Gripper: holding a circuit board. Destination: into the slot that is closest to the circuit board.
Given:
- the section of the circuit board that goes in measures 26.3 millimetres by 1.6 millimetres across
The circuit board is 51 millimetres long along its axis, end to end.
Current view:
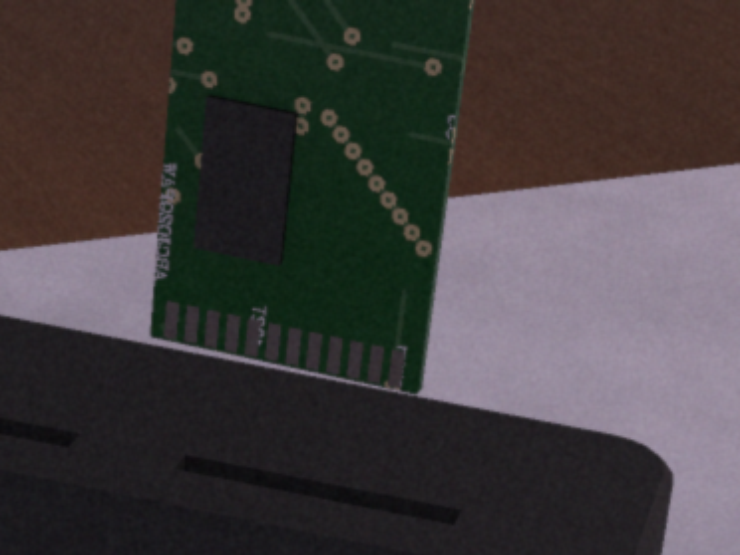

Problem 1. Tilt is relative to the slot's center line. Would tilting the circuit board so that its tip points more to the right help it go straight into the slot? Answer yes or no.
yes
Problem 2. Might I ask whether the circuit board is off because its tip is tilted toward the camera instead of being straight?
Yes
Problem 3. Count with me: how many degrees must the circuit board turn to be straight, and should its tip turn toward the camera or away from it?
5 degrees, away from the camera.
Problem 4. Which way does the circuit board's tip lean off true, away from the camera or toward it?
Toward
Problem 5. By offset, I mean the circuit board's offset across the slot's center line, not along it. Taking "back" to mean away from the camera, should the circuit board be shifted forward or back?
forward
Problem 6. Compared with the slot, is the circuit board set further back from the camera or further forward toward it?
Further back
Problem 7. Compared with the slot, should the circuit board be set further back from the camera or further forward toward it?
Further forward
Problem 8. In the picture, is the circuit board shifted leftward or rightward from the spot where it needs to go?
It's shifted leftward.
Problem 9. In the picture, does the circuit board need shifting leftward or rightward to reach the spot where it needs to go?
It needs shifting rightward.
